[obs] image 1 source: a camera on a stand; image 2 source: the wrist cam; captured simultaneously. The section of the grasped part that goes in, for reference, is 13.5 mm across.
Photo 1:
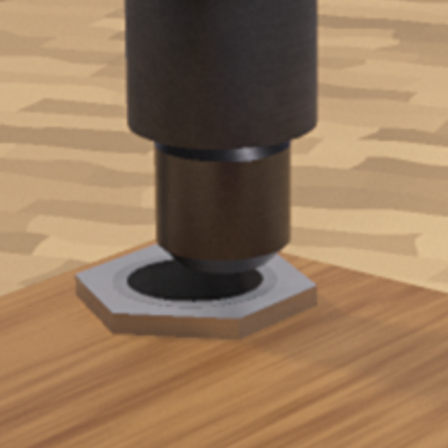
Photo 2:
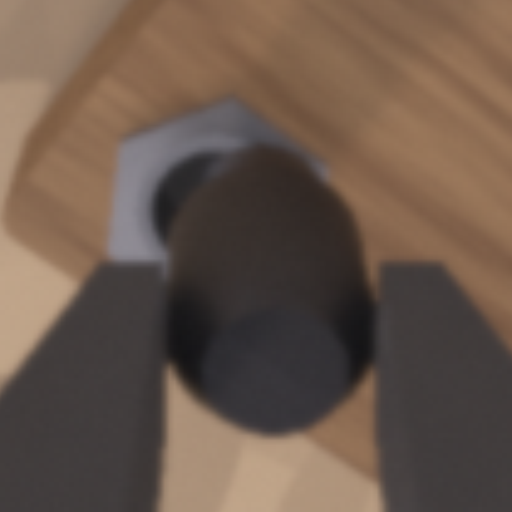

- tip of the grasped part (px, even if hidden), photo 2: (260, 198)

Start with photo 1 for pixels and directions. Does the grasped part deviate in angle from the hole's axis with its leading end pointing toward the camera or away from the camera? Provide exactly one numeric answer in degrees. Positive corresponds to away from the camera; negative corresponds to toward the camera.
1.1

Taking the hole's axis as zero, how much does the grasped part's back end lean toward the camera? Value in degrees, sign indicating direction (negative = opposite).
1.1
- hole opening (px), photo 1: (195, 279)

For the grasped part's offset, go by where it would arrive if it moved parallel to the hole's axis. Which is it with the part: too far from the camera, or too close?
Too close to the camera, 5 mm.

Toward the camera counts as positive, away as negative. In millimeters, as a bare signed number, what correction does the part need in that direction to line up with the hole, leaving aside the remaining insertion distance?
-5
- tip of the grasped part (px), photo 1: (223, 256)
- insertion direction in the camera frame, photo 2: [-0.02, -0.43, 0.90]
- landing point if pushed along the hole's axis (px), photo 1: (224, 294)
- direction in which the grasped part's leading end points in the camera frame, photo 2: [-0.04, -0.43, 0.90]
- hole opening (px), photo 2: (217, 212)
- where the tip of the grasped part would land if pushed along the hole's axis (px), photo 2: (260, 184)
